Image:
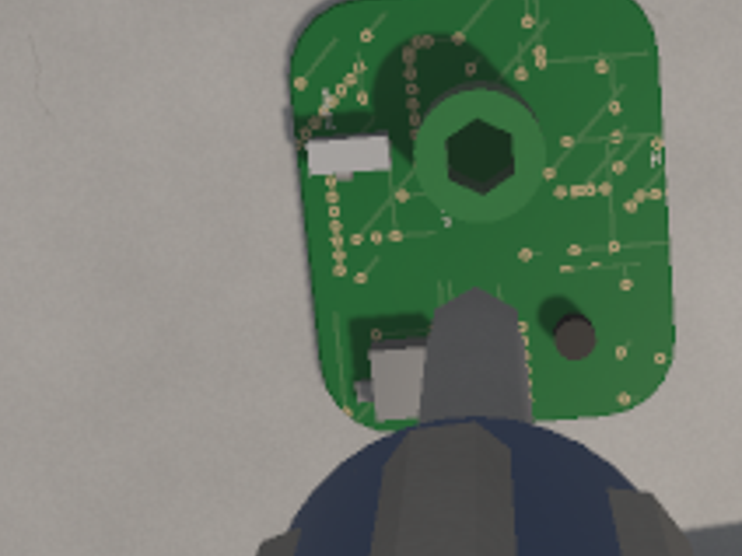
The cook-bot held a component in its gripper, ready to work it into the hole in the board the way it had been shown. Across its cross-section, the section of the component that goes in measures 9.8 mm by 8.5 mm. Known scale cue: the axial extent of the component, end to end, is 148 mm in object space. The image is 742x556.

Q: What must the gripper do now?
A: Twist the component 5° counterclockwise, as seen from its tail end. Shift the component 0.5 mm right and 9.7 mm up in the image. Then slide it straight in.
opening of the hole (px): (479, 156)
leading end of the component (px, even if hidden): (475, 332)
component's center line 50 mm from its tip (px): (475, 461)
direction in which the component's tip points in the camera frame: [0.00, -0.29, 0.96]
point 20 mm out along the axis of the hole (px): (480, 177)
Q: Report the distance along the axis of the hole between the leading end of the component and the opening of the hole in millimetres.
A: Unclear from nearly end-on: about 49 to 77 mm. A look from the side would help.
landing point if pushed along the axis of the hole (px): (475, 230)
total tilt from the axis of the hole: 0°
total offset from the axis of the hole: 9.8 mm
